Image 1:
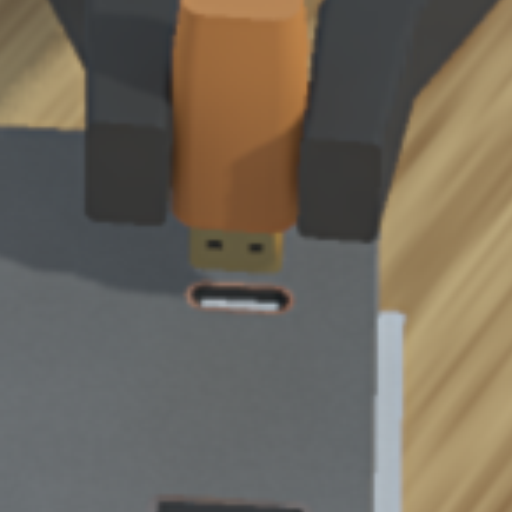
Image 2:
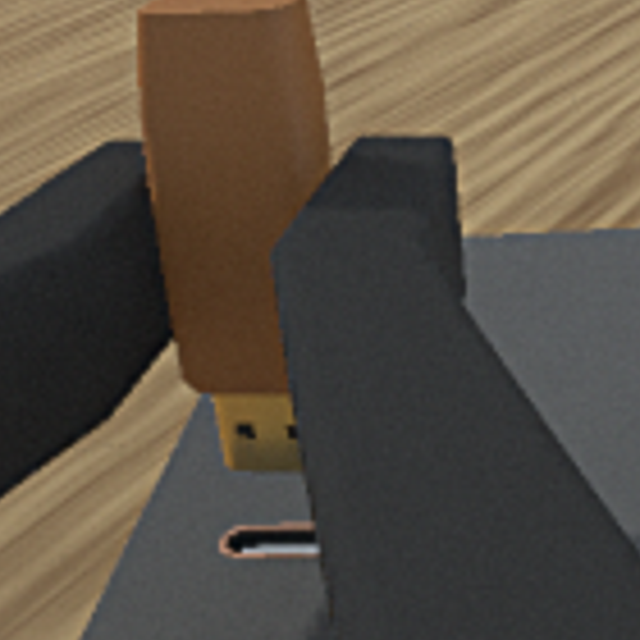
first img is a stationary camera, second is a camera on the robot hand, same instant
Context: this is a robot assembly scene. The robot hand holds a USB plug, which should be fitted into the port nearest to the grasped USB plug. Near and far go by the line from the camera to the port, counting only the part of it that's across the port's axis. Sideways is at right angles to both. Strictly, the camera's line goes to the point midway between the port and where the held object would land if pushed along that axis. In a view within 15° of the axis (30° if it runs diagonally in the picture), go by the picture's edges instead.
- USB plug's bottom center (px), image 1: (235, 263)
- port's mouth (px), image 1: (240, 297)
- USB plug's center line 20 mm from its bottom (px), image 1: (239, 96)
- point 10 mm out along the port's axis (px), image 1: (245, 213)
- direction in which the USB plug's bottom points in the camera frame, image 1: [-0.03, 0.72, 0.70]
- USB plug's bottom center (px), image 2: (283, 465)
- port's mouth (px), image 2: (285, 540)
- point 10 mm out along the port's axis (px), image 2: (256, 416)
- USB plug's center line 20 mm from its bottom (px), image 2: (241, 185)
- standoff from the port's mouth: 5.3 mm
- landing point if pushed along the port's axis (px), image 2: (297, 528)
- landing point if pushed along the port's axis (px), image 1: (232, 308)

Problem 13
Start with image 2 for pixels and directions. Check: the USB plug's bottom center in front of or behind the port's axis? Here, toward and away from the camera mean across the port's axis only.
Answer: behind

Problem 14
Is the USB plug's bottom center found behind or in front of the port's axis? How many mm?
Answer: behind, 1.1 mm

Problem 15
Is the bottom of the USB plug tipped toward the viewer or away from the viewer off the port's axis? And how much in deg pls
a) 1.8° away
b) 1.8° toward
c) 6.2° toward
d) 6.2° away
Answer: b

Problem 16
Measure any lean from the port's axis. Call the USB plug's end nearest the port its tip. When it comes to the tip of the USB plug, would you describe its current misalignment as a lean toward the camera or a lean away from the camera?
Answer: Toward

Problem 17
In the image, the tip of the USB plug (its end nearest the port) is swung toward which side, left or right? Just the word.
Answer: left

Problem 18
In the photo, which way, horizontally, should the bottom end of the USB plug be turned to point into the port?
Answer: Right

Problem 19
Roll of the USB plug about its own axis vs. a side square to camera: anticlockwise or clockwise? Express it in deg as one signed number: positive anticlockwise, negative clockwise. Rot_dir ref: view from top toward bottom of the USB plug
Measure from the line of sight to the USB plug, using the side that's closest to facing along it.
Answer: -21.1

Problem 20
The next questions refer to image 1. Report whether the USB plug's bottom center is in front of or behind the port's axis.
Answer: in front

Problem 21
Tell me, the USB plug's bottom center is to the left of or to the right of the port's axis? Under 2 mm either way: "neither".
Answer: neither
